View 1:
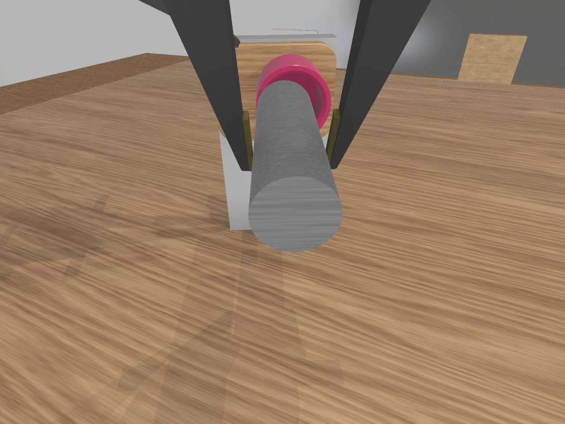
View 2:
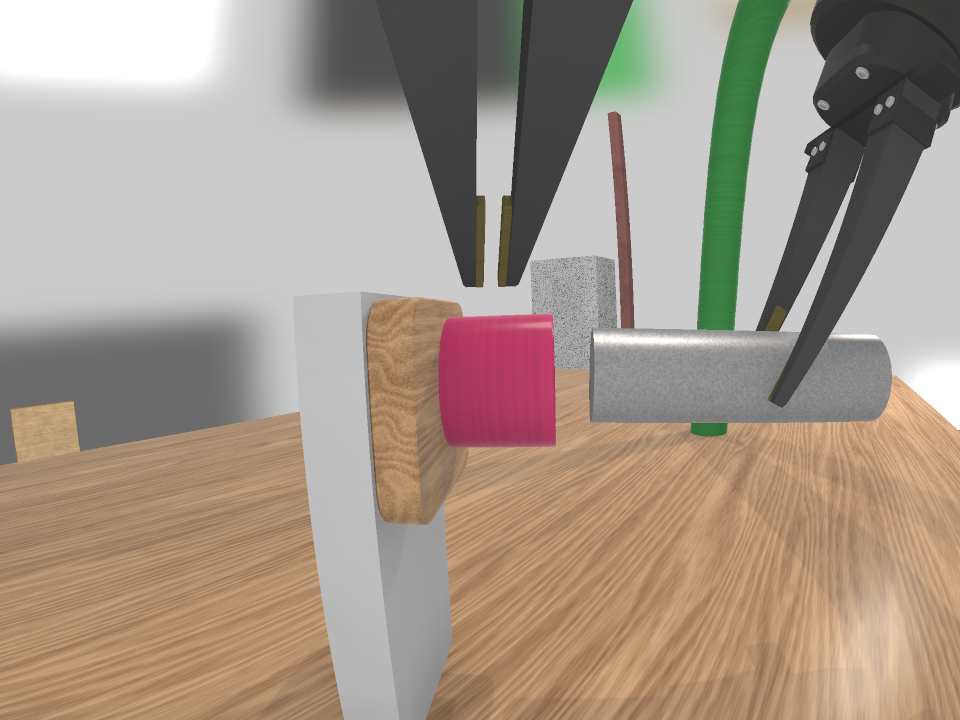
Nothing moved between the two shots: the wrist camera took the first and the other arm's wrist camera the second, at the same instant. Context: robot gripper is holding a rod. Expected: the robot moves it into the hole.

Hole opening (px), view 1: (293, 105)
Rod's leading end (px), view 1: (284, 108)
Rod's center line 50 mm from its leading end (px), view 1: (288, 146)
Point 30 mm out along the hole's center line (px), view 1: (297, 122)
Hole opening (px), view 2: (554, 380)
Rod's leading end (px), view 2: (591, 375)
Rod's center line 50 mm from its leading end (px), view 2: (738, 376)
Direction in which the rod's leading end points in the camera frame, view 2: [-0.99, -0.01, 0.16]
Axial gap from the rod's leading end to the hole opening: 12.1 mm
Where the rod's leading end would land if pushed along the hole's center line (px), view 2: (554, 376)
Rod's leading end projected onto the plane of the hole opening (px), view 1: (283, 102)

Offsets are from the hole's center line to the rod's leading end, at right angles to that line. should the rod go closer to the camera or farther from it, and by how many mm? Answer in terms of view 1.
farther from the camera, 3.2 mm

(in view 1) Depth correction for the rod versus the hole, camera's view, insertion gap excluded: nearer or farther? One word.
farther

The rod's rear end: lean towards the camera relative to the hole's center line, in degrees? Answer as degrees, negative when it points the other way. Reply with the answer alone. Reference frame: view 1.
-2

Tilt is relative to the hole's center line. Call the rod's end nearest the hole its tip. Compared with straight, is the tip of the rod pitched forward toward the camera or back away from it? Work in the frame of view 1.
The tip is pitched forward toward the camera.

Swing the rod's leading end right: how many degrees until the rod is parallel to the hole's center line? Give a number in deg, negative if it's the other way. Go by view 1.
-1

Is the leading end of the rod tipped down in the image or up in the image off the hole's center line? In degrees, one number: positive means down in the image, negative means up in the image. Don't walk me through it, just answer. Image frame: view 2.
-2

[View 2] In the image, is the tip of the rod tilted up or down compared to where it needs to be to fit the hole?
up
